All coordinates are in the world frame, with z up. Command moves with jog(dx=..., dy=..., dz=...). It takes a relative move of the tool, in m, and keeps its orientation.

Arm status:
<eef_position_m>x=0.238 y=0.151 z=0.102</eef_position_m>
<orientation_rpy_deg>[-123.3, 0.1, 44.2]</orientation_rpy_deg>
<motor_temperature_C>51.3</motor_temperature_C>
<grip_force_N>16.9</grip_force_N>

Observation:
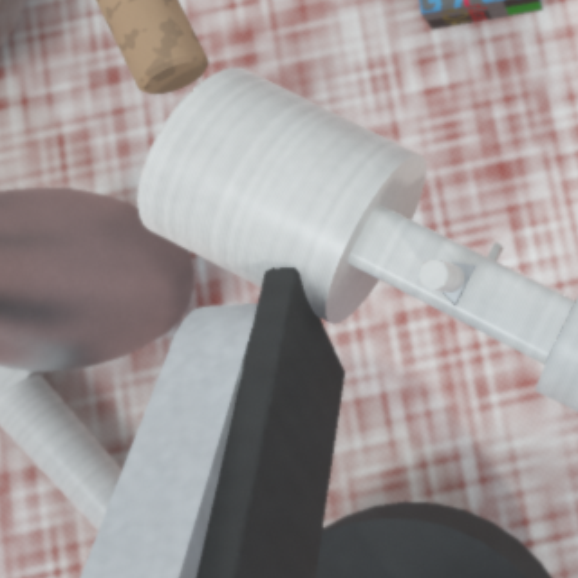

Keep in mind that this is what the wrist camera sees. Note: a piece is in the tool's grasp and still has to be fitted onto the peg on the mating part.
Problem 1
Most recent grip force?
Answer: 16.9 N
